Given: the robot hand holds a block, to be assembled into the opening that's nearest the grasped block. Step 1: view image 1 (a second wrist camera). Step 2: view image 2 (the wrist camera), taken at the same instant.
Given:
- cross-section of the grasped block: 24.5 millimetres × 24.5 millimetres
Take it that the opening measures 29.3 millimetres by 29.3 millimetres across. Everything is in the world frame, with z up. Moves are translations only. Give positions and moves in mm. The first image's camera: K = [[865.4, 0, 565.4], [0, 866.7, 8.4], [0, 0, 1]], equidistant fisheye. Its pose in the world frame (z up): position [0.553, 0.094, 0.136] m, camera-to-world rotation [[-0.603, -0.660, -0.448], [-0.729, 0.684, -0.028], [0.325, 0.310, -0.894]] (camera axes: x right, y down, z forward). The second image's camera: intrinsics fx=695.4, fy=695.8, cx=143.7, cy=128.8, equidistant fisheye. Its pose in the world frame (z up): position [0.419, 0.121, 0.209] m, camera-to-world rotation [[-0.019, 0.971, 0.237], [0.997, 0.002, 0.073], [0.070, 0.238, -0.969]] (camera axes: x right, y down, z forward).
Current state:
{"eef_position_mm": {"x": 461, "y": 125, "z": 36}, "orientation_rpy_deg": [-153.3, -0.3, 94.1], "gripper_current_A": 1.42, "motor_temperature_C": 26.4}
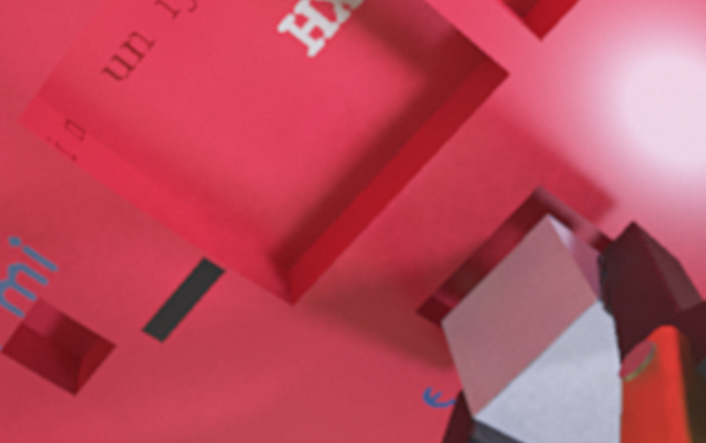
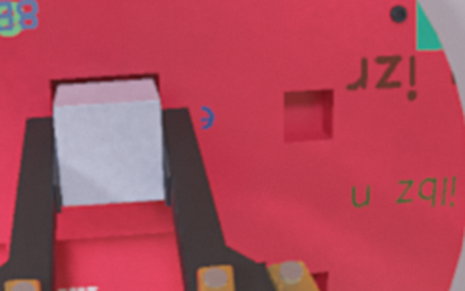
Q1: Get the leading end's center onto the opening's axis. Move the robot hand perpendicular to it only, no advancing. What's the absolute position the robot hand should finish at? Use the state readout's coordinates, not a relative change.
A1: {"x": 462, "y": 125, "z": 36}
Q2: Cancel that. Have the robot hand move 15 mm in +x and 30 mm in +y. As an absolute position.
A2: {"x": 476, "y": 155, "z": 36}
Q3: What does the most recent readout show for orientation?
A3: [-153.3, -0.3, 94.1]
